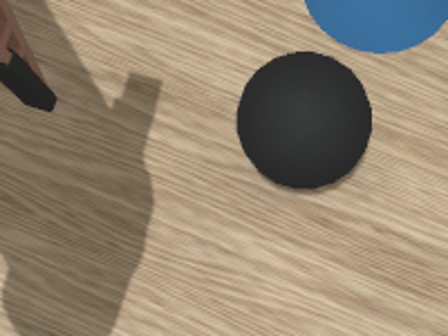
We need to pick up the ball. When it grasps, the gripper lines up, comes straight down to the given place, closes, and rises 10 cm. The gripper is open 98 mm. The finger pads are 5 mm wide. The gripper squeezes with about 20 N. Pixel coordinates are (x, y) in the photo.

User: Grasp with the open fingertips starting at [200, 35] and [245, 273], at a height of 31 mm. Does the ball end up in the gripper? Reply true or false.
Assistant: false
